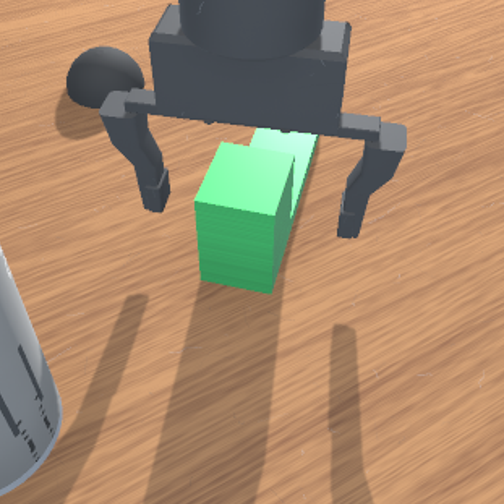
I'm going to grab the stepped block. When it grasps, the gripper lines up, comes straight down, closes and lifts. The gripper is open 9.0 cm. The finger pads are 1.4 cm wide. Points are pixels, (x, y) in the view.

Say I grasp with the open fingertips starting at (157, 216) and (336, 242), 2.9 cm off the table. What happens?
It's held firmly, and lifts cleanly.
